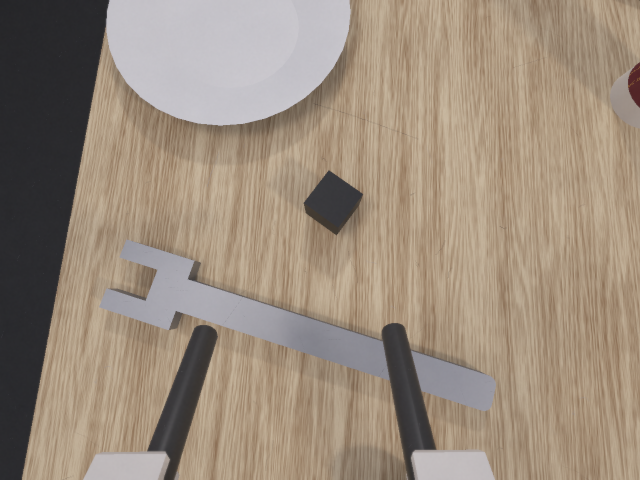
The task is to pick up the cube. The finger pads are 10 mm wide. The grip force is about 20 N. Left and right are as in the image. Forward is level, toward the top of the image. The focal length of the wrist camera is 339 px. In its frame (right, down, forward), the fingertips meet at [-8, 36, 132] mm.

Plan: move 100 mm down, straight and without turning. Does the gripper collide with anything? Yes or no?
Yes
